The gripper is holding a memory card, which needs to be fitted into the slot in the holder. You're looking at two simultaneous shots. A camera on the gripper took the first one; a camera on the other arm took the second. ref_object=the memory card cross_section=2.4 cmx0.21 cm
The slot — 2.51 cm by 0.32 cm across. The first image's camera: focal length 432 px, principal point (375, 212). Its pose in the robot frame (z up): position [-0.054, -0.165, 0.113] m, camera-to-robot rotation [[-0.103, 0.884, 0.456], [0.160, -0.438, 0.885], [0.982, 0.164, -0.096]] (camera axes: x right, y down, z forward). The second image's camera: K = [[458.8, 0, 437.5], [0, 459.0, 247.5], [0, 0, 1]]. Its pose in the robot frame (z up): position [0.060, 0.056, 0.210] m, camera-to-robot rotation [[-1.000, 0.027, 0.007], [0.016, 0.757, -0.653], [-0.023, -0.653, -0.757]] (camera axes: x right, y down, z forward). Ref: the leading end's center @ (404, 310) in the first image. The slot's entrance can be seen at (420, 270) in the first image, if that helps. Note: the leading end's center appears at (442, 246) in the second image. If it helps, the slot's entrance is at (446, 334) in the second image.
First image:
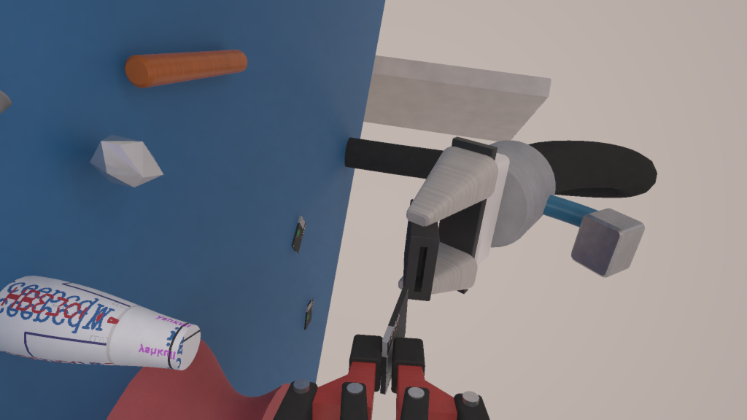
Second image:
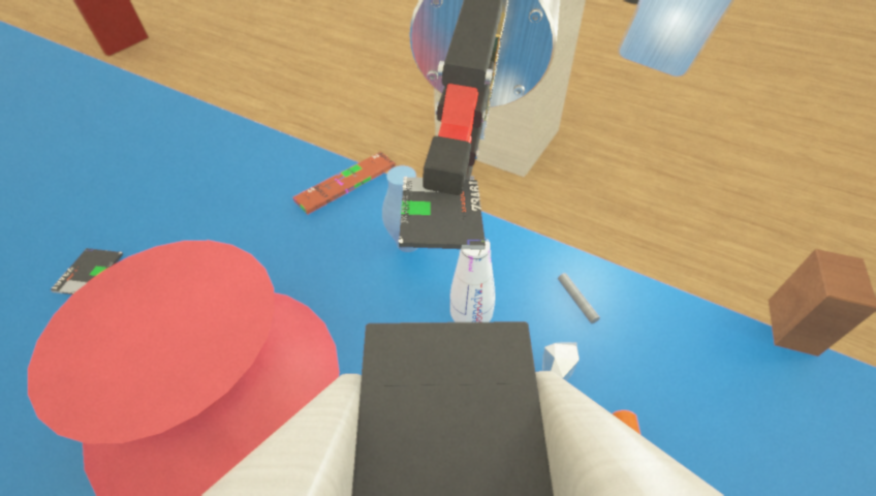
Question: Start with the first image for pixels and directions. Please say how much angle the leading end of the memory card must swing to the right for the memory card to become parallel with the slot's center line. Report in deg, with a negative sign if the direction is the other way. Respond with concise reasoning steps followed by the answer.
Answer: Leading end at (404, 310)
30 mm back along its center line: (385, 364)
If it were straight, that would be at (403, 368)
The difference has a component of 17.7 px to the left
At about 2.94 px/mm, that's 17.7 / 2.94 = 6.0 mm
Its rear end leans asin(6.0 / 30) = 12° that way, so its leading end points to the right
Answer: -12

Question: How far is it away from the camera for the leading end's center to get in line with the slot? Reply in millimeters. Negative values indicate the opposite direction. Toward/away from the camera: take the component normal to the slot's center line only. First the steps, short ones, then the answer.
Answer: The first image: leading end at (404, 310), slot at (420, 270)
The second image: leading end at (442, 246), slot at (446, 334)
Let g be the gap along the axis, d the offset away from the first image's camera, and s the offset to the right in the first image
s ≈ -7.0 mm
In the first image it looks 16.1 mm out along the axis: 0.56 g + 0.82 d + 0.03 s = 16.1
In the second image it looks 23.9 mm out along the axis: 0.91 g + 0.06 d + 0.42 s = 23.9
Solving: g = 29.5 mm, d = -0.3 mm
Answer: +0.3

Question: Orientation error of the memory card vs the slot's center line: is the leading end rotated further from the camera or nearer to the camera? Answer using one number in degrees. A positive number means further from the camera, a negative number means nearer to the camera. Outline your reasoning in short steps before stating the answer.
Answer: Leading end at (404, 310)
30 mm back along its center line: (385, 364)
If it were straight, that would be at (403, 368)
The difference has a component of 1.9 px nearer to the camera
At about 2.15 px/mm, that's 1.9 / 2.15 = 0.9 mm
Its rear end leans asin(0.9 / 30) = 2° that way, so its leading end points further from the camera
Answer: +2

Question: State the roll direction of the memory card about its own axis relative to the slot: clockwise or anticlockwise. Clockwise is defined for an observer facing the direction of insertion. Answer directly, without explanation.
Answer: anticlockwise

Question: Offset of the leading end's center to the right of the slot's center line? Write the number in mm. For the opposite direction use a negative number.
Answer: -7.0

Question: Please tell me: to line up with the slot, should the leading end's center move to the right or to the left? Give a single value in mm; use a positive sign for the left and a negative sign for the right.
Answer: -7.0
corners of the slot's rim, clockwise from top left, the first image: (420, 246), (427, 247), (420, 292), (414, 291)
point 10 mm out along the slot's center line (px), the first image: (420, 283)
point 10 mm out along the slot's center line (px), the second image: (445, 296)
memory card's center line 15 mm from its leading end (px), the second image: (441, 212)
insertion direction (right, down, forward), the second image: [0.02, 0.81, -0.59]
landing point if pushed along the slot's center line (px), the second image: (445, 347)
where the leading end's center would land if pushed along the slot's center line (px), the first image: (405, 268)

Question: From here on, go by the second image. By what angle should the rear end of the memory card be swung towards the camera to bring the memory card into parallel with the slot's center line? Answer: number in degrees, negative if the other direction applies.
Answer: +12

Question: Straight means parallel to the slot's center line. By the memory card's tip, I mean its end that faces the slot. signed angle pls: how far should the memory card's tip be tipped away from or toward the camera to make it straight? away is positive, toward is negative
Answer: +12°

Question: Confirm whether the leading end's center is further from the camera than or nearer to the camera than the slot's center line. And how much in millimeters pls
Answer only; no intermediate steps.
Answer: 7.0 mm further

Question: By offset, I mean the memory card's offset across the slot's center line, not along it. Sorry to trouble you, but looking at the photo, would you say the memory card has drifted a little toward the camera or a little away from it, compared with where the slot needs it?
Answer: away
